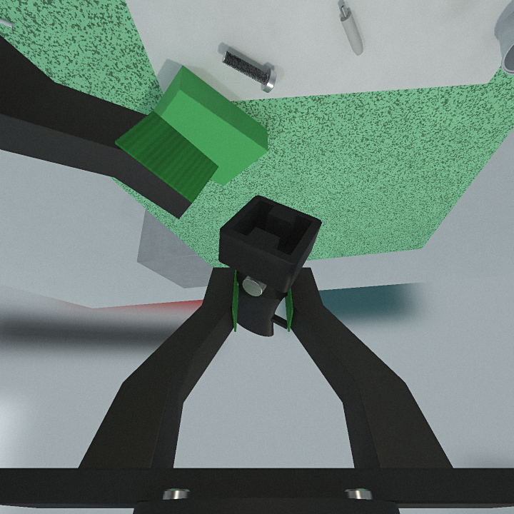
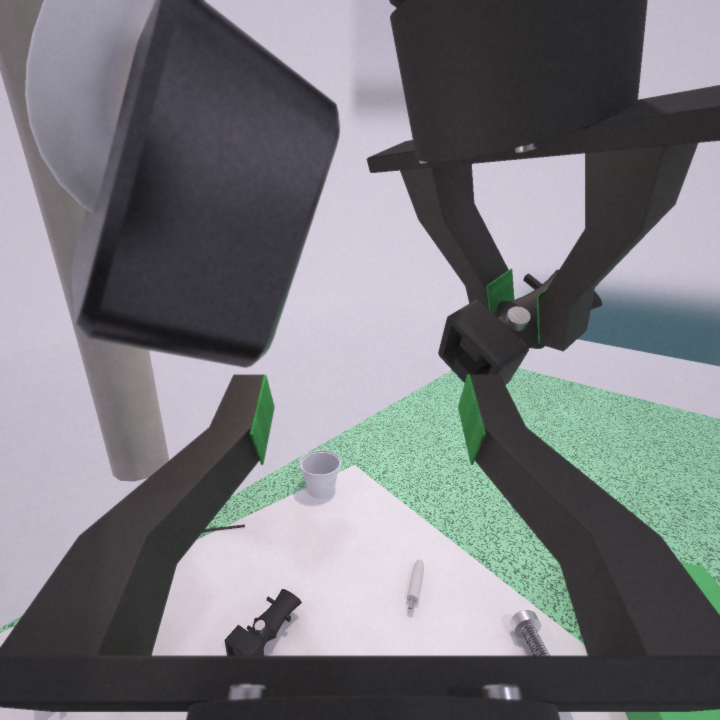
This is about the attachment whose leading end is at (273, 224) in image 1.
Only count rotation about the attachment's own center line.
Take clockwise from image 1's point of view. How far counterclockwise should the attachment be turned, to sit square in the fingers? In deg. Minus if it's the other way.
28

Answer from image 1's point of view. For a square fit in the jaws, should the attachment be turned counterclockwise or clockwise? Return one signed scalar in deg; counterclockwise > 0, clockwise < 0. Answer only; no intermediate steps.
28
